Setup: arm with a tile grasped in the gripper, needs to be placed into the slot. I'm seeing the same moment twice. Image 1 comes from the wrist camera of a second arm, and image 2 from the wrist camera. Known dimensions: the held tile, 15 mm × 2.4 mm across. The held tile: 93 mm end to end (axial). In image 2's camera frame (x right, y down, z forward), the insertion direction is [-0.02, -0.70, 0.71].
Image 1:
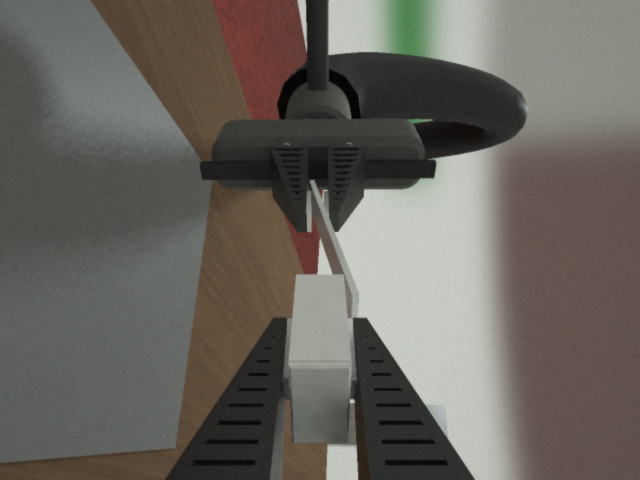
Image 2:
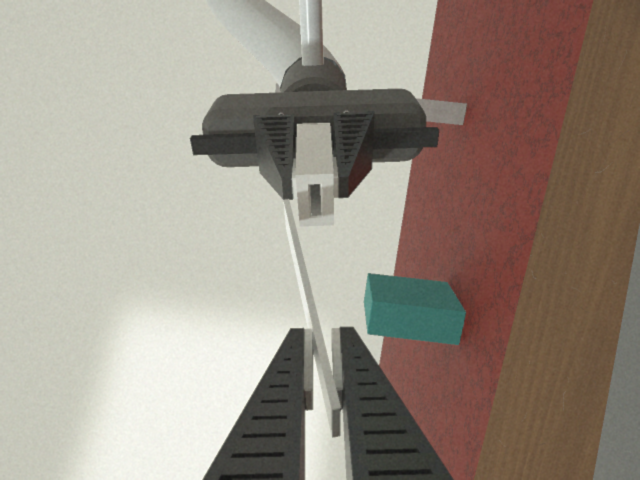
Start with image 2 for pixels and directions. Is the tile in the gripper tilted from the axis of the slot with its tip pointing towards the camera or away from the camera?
away

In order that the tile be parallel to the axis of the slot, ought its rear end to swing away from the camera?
yes

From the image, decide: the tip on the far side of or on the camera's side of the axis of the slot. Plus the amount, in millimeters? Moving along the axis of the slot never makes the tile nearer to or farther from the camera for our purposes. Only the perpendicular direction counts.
far side, 4.2 mm

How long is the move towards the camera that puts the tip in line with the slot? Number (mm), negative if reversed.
4.2

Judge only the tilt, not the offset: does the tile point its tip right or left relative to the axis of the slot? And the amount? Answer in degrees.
left, 10 deg

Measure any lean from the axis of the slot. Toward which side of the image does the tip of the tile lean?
Left

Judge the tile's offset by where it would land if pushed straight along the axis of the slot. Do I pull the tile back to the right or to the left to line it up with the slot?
right
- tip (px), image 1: (355, 311)
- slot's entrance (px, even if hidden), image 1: (319, 310)
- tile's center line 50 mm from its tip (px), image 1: (327, 236)
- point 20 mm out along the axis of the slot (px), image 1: (319, 276)
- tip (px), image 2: (287, 213)
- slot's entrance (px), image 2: (315, 201)
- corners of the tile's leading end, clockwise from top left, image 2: (283, 199), (289, 198), (291, 227), (286, 228)
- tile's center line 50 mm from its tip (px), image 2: (308, 302)
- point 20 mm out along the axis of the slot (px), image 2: (316, 234)
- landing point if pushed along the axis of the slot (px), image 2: (287, 208)
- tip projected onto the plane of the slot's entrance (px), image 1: (355, 318)
